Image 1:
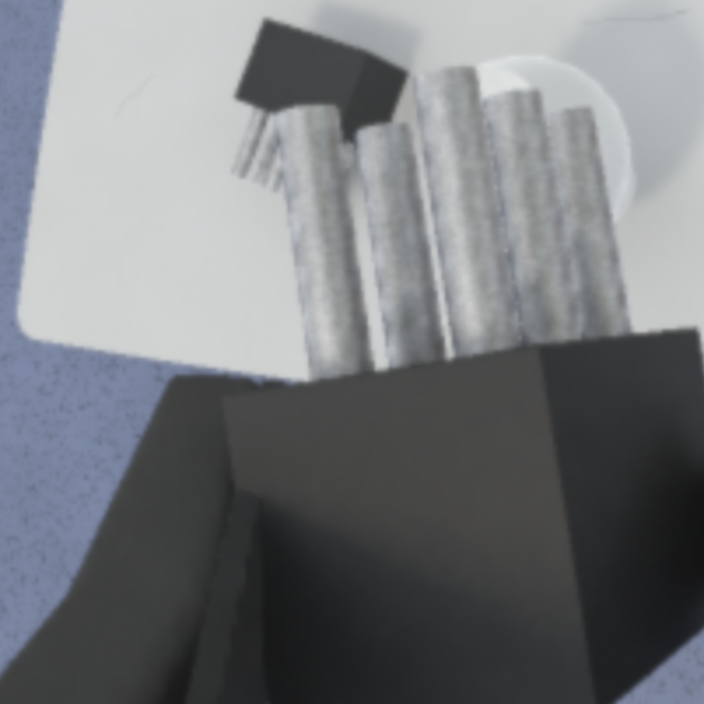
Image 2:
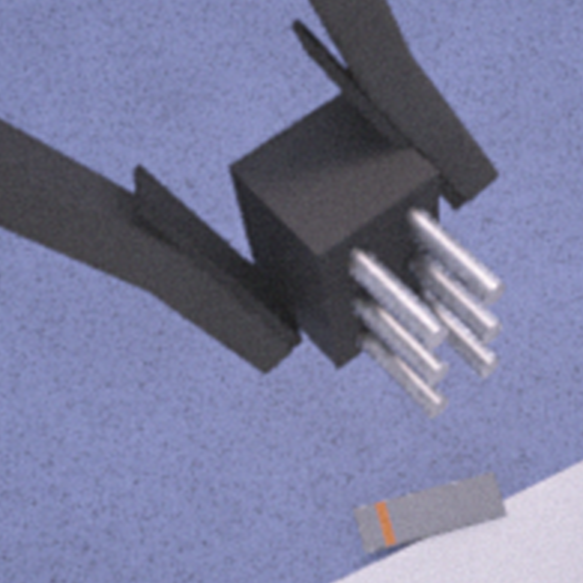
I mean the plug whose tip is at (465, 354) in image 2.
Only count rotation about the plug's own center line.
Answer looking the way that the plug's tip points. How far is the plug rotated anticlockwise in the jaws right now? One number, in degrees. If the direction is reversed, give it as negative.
27
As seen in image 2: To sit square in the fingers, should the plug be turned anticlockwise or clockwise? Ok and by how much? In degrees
Anticlockwise, 27 degrees
